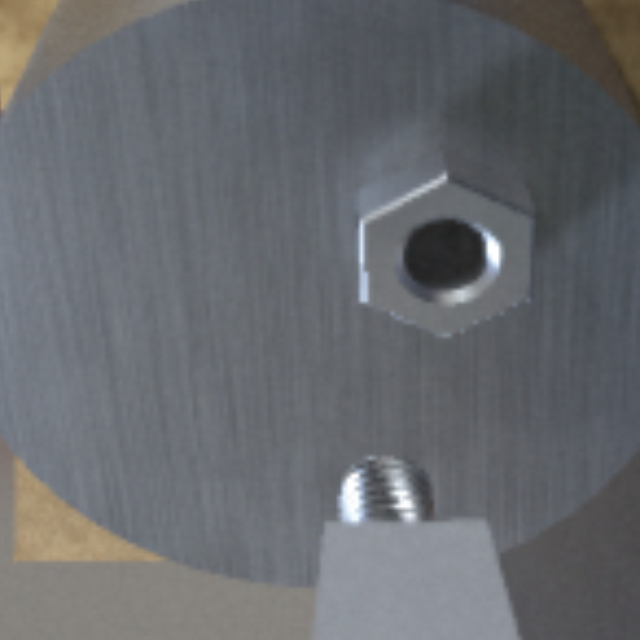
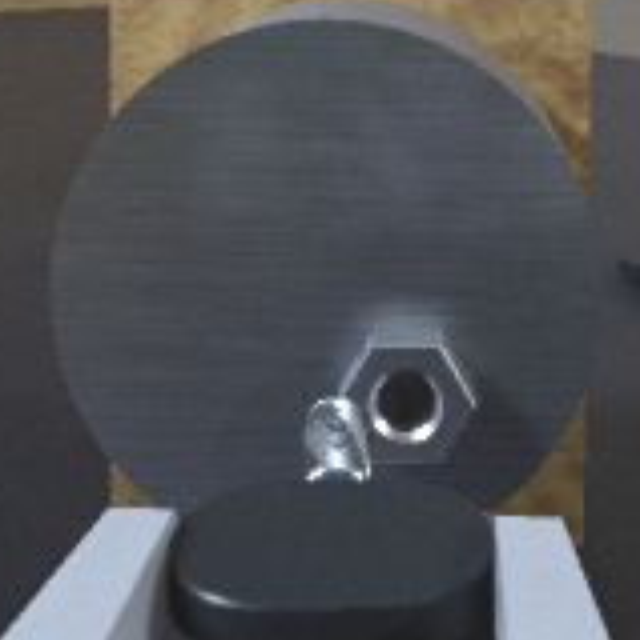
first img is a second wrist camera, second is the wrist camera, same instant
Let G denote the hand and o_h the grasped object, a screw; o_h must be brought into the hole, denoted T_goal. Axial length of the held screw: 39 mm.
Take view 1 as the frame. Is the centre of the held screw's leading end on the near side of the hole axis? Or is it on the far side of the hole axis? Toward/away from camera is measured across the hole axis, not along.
far side

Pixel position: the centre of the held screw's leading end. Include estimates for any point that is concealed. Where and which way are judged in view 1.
(385, 489)

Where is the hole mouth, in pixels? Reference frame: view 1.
(447, 261)

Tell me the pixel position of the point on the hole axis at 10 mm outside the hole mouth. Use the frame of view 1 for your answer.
(456, 323)

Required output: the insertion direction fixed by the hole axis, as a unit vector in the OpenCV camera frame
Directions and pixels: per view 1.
[0.05, -0.45, 0.89]

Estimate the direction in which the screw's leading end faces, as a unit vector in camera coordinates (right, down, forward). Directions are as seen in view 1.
[0.05, -0.38, 0.93]

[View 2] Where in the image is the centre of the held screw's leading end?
(336, 427)

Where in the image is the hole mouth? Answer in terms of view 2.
(406, 405)

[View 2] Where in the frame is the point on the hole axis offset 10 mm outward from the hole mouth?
(403, 438)

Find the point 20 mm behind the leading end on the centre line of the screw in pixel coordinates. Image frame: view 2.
(334, 517)

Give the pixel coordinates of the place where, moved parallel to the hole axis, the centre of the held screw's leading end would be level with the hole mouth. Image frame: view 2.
(352, 353)

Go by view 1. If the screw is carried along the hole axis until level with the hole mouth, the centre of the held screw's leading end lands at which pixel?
(375, 325)
